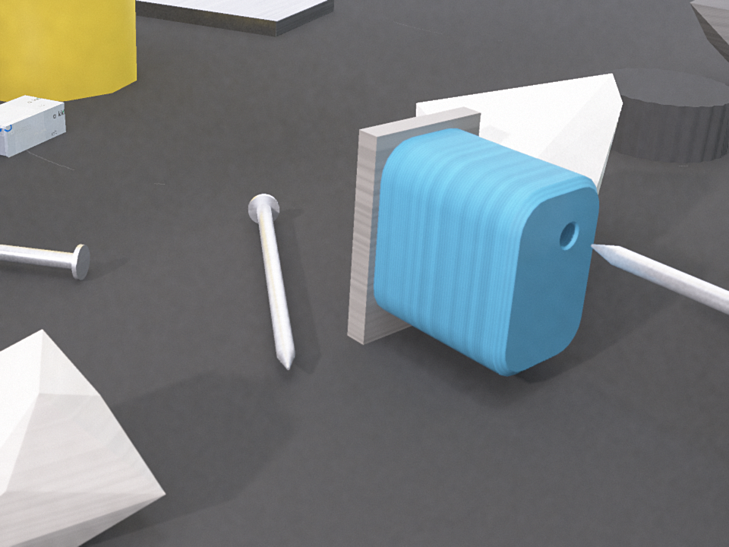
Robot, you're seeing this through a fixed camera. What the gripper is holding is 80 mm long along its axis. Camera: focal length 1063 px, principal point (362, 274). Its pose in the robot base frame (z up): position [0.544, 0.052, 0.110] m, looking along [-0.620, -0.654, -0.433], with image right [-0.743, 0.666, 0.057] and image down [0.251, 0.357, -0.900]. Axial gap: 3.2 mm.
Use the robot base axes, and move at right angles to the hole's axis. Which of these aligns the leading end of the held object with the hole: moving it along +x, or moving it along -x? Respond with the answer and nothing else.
+x
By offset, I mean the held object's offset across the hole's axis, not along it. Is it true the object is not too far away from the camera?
No
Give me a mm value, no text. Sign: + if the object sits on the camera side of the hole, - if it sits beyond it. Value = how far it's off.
-3.4
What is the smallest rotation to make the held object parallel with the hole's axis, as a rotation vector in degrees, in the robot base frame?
[0, 0, 0]
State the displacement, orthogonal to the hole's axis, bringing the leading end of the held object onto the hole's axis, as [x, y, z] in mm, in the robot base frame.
[3.0, 0.0, 1.6]
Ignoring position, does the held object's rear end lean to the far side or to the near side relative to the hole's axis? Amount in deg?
0°
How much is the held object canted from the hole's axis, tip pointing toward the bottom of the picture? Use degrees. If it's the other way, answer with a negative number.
0
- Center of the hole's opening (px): (569, 235)
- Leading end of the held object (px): (591, 245)
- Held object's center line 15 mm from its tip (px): (660, 274)
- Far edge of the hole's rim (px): (575, 238)
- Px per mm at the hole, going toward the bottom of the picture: 5.4
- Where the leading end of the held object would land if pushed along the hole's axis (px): (578, 239)
